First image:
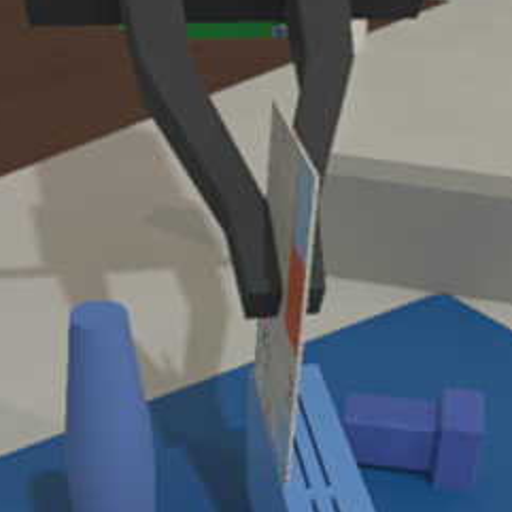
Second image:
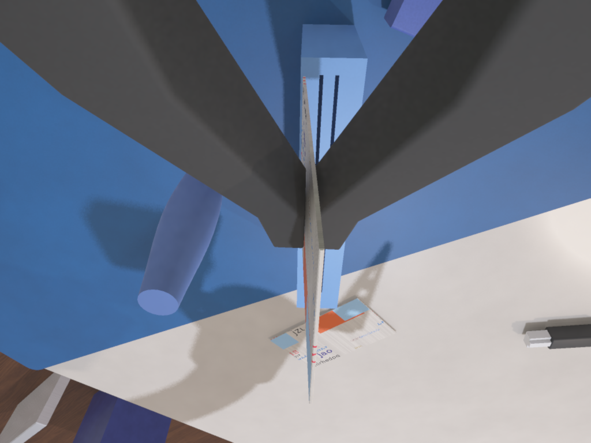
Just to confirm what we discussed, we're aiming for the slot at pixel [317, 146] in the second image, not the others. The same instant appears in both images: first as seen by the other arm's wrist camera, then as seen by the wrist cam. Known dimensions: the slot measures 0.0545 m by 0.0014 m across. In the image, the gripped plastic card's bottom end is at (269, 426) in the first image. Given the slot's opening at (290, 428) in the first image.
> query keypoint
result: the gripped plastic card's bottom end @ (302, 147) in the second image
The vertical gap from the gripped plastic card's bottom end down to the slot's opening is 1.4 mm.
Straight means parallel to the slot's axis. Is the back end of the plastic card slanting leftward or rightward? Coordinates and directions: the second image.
It slants rightward.
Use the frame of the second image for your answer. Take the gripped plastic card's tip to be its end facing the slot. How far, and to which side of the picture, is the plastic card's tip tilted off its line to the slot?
2° to the left
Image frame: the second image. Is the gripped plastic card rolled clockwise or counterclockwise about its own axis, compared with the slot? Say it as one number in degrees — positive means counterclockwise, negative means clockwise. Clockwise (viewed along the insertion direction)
0
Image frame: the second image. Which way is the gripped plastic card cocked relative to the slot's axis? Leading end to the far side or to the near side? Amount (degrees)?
0°
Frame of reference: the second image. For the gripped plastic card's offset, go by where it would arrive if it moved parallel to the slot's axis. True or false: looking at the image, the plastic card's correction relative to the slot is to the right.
True
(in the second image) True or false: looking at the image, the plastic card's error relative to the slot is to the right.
False
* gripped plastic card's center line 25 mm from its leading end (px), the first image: (276, 351)
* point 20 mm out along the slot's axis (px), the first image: (292, 370)
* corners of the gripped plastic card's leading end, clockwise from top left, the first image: (254, 377), (257, 377), (287, 482), (284, 482)
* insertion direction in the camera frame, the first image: [-0.05, 0.82, 0.56]
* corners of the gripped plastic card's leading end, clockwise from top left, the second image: (302, 80), (305, 80), (302, 201), (300, 201)
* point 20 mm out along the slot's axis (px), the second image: (318, 173)
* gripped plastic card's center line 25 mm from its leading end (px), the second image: (304, 183)
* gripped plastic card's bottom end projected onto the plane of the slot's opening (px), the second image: (302, 145)
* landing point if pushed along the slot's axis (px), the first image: (269, 430)
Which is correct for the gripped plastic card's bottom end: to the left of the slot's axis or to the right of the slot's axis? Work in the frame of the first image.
left
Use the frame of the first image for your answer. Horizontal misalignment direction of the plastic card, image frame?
left
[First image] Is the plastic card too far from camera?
No
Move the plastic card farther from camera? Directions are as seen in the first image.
Yes
